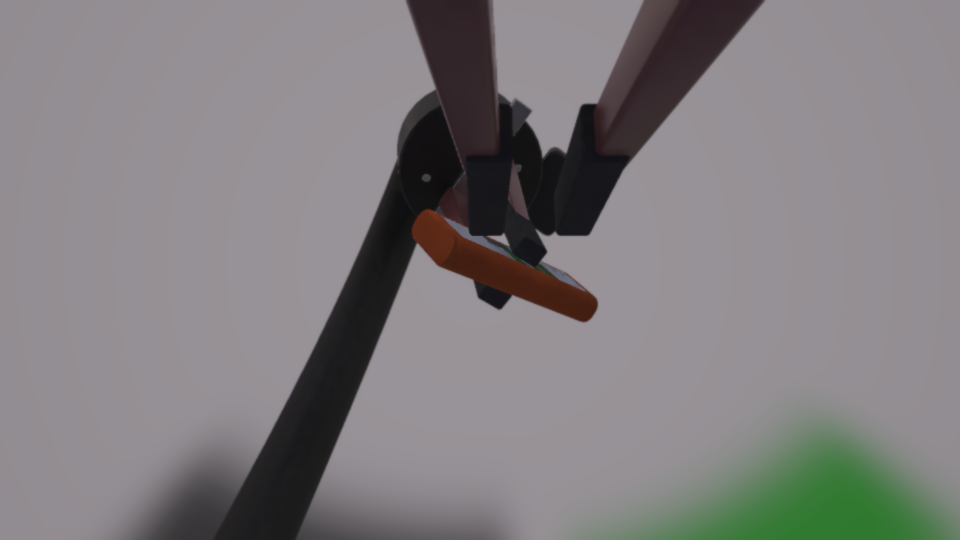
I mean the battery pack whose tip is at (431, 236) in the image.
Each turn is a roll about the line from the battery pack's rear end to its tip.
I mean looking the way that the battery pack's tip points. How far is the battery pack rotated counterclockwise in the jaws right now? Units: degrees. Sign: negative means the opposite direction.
-8
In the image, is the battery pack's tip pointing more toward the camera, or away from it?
toward
